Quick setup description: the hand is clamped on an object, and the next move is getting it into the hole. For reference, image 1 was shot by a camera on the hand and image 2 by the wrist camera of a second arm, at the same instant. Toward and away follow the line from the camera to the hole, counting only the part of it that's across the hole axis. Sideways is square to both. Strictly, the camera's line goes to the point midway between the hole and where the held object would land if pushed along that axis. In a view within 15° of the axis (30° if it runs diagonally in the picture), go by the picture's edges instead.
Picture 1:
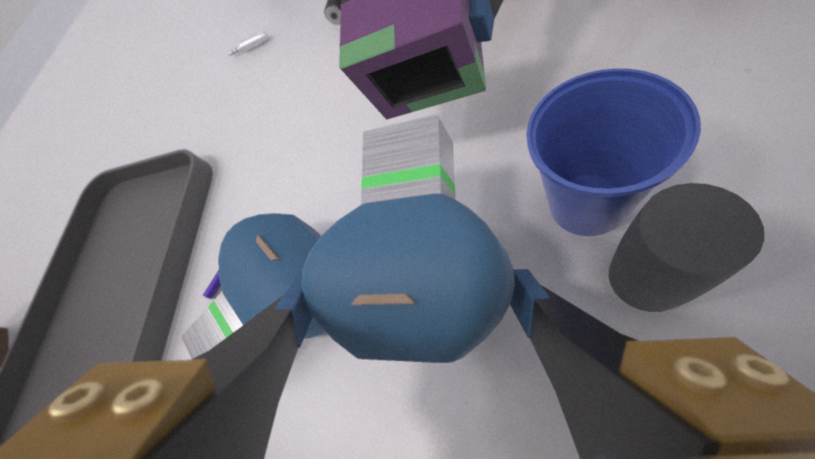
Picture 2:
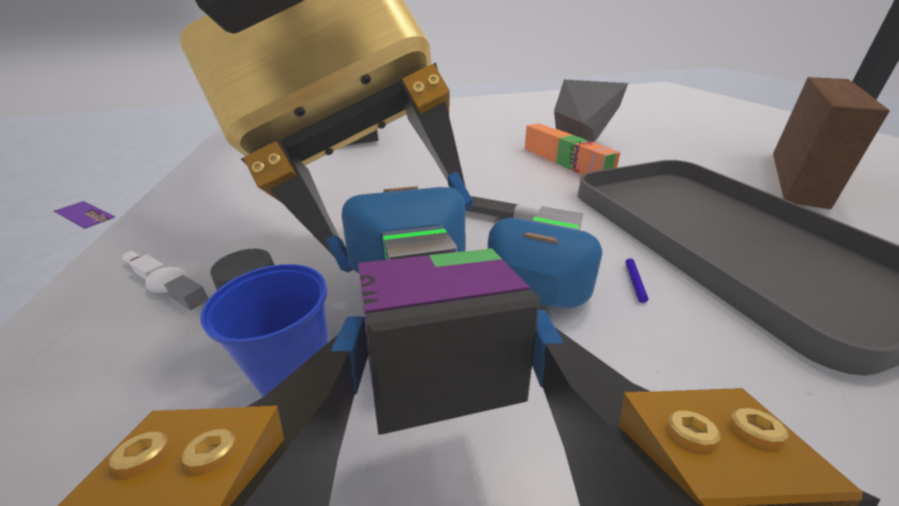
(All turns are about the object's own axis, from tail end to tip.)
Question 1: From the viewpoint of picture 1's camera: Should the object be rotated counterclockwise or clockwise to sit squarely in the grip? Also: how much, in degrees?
clockwise, 22°
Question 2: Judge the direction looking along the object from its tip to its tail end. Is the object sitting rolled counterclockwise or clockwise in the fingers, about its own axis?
clockwise
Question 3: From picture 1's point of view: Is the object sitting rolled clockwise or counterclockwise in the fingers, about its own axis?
counterclockwise
